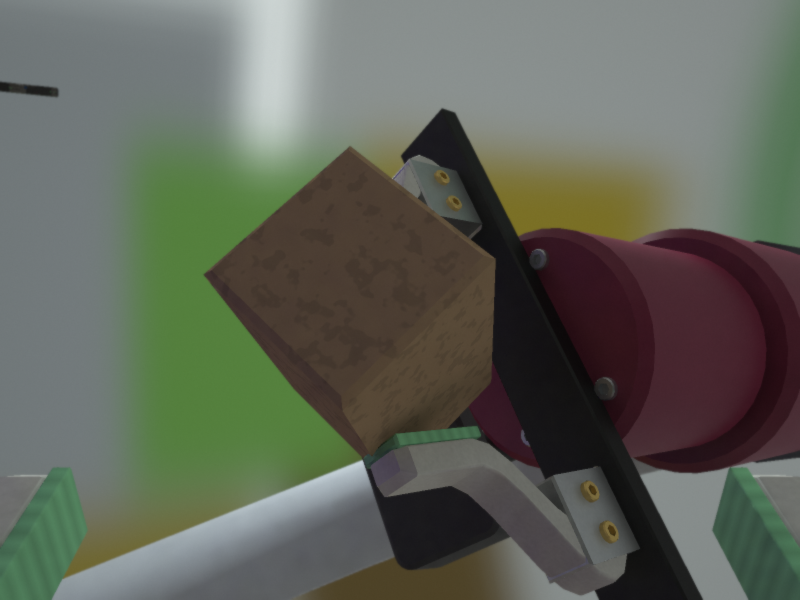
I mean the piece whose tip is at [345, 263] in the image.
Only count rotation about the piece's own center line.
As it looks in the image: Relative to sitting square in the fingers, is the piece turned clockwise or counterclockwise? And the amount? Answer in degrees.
26° counterclockwise
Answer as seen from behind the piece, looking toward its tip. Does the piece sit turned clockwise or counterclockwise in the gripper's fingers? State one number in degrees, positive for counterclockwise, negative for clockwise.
-26
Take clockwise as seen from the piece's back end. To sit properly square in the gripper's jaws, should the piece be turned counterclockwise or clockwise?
Counterclockwise
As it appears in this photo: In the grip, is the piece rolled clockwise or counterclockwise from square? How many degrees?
26° counterclockwise
